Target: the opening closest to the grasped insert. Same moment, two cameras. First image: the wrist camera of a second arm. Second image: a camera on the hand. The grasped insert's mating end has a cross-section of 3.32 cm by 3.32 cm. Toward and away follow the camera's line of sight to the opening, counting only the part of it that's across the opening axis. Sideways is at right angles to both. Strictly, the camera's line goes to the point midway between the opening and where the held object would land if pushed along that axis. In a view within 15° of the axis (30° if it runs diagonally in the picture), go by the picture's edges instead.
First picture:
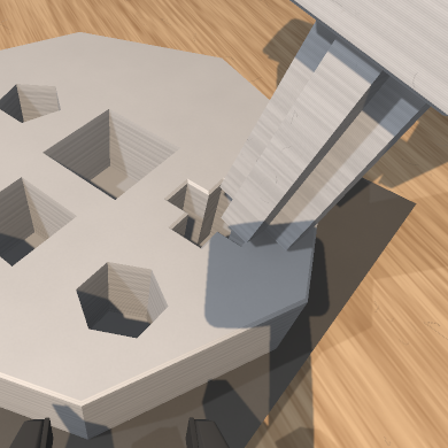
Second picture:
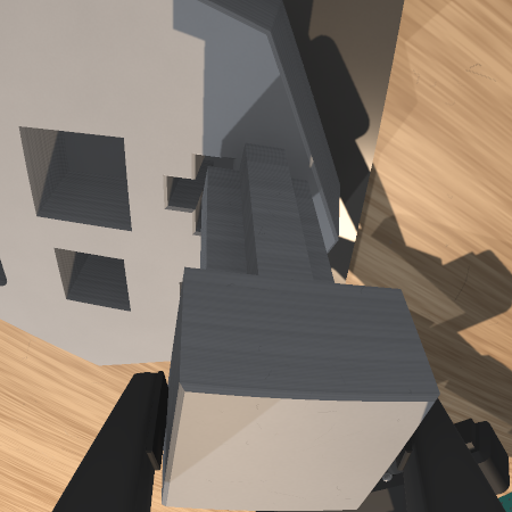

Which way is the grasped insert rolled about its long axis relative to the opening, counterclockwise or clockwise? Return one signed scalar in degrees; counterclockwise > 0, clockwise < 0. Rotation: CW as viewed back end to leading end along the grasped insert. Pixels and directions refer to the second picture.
-8

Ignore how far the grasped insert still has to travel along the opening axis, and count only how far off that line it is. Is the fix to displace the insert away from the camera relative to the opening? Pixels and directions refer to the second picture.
Yes

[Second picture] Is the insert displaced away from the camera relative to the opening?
No

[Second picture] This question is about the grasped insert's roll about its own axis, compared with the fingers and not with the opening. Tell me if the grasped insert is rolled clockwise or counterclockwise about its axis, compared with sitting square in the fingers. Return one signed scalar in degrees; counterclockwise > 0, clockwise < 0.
-13

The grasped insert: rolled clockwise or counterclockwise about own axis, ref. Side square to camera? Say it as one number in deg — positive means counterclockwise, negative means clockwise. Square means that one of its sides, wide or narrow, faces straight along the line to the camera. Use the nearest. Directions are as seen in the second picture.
-17

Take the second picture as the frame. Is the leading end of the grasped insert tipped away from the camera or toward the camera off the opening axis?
away

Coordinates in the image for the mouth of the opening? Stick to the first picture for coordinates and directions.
(213, 211)

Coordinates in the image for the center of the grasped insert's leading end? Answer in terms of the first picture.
(262, 210)

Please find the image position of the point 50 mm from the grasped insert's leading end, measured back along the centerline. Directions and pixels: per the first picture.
(349, 95)

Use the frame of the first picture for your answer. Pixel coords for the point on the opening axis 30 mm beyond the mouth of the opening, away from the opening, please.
(230, 146)

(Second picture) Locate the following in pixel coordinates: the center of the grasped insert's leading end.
(254, 189)

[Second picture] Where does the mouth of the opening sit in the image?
(212, 198)

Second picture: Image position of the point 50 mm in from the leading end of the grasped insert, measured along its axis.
(266, 293)

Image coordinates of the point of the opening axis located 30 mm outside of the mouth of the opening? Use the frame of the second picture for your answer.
(193, 256)

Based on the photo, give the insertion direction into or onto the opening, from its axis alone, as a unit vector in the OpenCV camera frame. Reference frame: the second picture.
[0.10, -0.59, 0.80]

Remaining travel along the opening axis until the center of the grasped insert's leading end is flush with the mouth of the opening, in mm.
3.7 mm

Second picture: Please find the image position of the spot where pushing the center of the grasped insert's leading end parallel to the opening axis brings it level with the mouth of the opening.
(256, 183)

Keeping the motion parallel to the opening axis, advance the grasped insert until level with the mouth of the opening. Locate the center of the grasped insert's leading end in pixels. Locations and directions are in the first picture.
(259, 217)
